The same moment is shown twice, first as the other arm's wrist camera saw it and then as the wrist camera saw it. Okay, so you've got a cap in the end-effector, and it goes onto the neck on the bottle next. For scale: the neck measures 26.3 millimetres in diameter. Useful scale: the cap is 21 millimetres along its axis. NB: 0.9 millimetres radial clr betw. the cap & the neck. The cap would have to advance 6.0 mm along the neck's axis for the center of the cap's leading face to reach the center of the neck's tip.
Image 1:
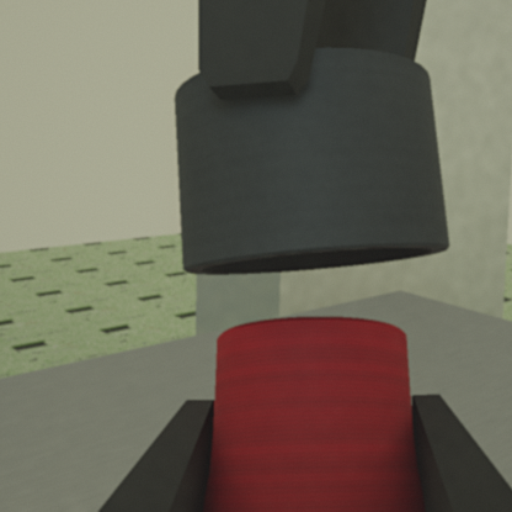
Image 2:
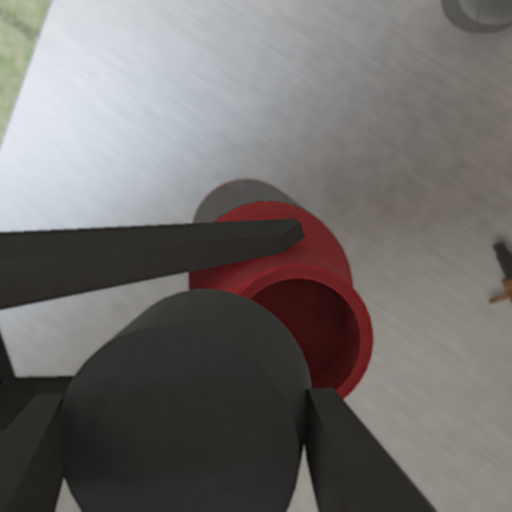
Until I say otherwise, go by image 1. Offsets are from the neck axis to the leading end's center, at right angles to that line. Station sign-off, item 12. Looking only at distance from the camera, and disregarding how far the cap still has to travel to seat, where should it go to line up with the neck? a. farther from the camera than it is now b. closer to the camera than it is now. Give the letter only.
a

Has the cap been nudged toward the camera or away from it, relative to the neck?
Toward it

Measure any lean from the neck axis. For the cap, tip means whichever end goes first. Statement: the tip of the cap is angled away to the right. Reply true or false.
true

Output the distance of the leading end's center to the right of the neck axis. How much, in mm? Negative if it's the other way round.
0.8

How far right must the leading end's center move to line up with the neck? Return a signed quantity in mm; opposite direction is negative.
-0.8

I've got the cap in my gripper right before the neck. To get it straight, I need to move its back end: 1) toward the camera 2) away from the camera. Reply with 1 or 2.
2

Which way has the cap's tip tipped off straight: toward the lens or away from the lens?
Away from the lens, by 13°.

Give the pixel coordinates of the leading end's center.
[317, 261]

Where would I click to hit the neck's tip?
[312, 336]

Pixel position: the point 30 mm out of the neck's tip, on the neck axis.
[309, 143]

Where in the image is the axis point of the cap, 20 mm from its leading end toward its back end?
[304, 104]

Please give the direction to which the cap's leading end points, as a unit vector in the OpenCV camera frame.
[0.09, 0.98, -0.18]

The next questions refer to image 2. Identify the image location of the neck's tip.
[296, 341]

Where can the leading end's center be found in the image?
[210, 388]

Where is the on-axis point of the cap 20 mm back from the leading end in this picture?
[176, 444]

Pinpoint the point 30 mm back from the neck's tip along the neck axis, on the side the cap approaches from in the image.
[330, 413]

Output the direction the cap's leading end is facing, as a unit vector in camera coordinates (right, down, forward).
[0.19, -0.08, 0.98]

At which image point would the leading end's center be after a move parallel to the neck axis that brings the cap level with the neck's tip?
[209, 375]

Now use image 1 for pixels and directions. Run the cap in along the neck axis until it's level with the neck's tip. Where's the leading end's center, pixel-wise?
[318, 310]

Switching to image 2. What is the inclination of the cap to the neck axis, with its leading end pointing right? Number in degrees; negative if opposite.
13

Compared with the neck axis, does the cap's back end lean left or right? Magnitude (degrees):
Left, 13°
